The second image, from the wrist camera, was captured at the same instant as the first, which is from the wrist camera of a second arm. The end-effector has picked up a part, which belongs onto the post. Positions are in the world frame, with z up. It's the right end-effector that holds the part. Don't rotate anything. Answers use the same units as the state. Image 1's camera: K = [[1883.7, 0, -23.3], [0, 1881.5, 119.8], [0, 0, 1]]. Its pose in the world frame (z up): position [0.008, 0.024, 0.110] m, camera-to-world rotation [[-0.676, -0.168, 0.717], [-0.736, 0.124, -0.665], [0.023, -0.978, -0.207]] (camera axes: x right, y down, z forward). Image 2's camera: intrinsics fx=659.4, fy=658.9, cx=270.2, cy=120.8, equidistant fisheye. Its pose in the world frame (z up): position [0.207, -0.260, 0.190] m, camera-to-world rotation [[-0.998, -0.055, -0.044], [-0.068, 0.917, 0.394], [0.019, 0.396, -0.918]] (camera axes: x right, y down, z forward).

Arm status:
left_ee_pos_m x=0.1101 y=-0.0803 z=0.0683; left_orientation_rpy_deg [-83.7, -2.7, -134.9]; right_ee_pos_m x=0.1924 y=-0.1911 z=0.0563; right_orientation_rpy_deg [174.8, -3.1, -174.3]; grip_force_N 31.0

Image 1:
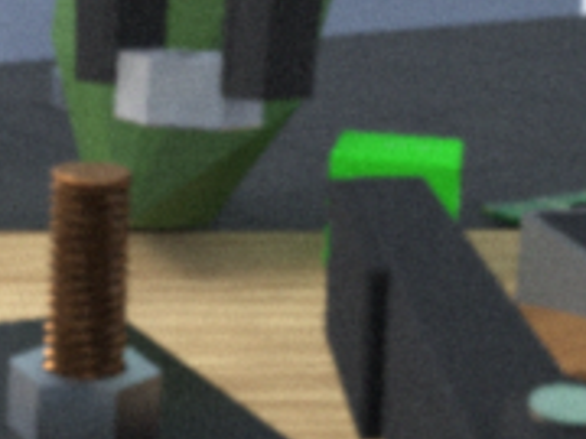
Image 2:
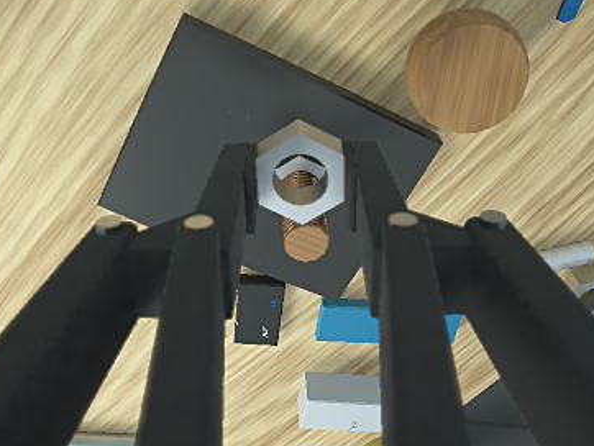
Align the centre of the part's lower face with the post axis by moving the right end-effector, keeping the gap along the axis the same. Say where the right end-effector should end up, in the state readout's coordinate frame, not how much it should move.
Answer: x=0.1883 y=-0.1661 z=0.0563
